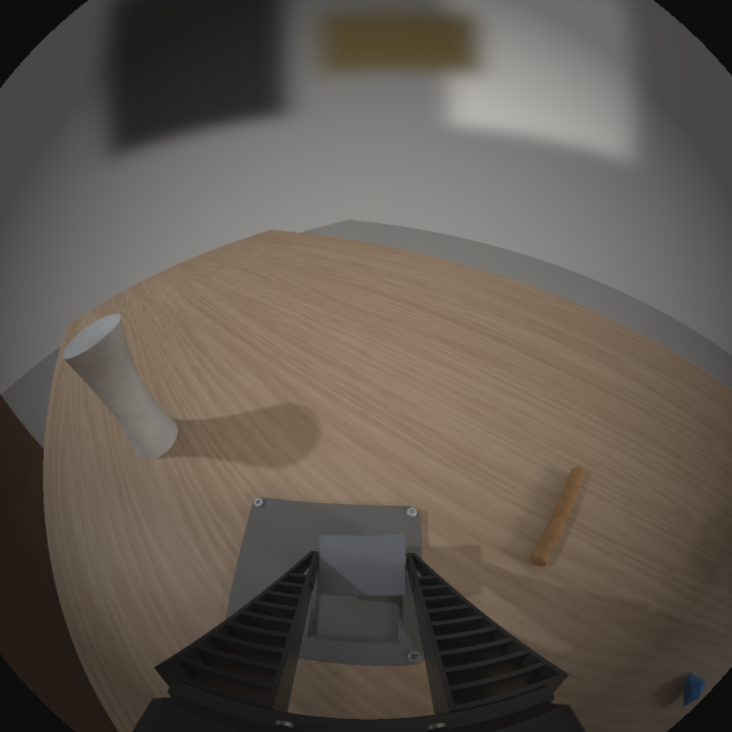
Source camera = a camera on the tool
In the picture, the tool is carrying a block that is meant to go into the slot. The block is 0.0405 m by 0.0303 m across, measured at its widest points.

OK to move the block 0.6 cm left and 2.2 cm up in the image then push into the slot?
No. That move goes the wrong way. Swing the block's tail end 4.1° right and 5.6° up in the image, pivoting on its leading end. Roll it 2.2° clockwise, as seen from its tail end. Shift the block 0.6 cm left and 2.2 cm down in the image. Then slide it straight in.

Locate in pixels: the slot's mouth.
(356, 609)

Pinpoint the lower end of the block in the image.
(366, 568)

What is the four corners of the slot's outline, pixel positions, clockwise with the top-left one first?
(317, 577), (399, 581), (398, 640), (311, 634)

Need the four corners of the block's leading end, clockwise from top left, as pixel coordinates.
(330, 543), (403, 542), (405, 593), (328, 593)

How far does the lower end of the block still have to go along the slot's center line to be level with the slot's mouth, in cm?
Unclear when looking along the axis: roughly 0 to 1.7 cm. A side view would help.

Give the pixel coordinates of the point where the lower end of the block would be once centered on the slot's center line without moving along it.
(354, 608)

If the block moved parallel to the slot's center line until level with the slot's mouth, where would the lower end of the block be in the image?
(367, 572)
